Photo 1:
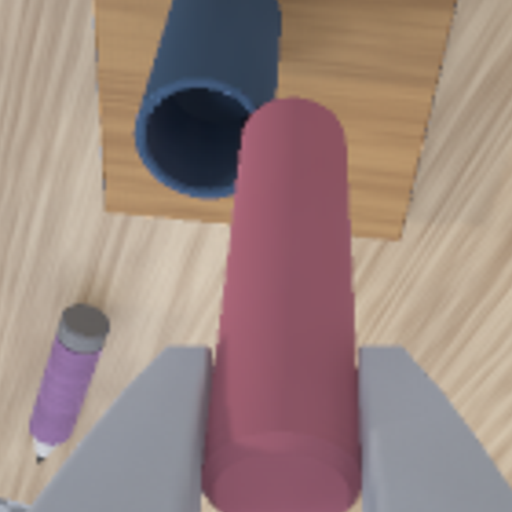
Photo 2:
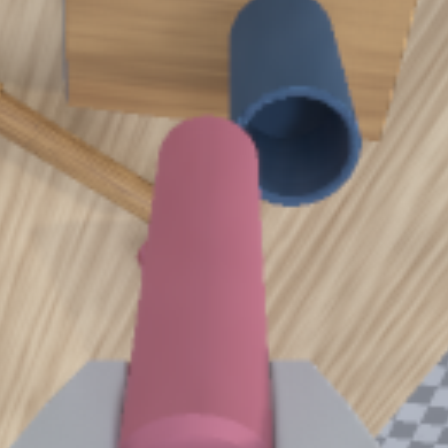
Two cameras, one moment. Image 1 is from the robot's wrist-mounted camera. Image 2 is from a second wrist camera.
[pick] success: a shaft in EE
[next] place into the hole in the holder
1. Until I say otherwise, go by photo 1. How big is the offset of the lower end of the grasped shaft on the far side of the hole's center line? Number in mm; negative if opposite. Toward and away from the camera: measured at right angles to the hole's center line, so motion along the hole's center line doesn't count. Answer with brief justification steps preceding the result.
Photo 1: tip at [294, 140], hole at [203, 142]
Photo 2: tip at [208, 158], hole at [294, 150]
Let g be the gap along the axis, d the offset away from photo 1's camera, and s the offset to the right in photo 1
s ≈ 20.2 mm
In photo 1 it looks -4.7 mm out along the axis: 0.53 g + 0.85 d - 0.08 s = -4.7
In photo 2 it looks -1.3 mm out along the axis: 0.47 g - 0.84 d - 0.27 s = -1.3
Solving: g = 1.1 mm, d = -4.3 mm
=> -4.3

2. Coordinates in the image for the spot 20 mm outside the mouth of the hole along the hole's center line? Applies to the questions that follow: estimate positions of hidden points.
[194, 192]

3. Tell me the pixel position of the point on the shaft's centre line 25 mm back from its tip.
[291, 204]

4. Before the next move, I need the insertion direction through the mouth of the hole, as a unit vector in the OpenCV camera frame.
[0.00, -0.68, 0.74]

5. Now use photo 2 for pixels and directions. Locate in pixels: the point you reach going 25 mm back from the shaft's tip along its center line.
[205, 215]

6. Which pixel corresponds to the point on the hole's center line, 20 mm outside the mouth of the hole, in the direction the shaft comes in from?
[300, 194]

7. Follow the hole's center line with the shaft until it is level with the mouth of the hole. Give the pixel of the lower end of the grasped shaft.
[208, 155]

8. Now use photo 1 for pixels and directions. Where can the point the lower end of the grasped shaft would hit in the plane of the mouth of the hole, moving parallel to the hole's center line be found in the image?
[294, 137]
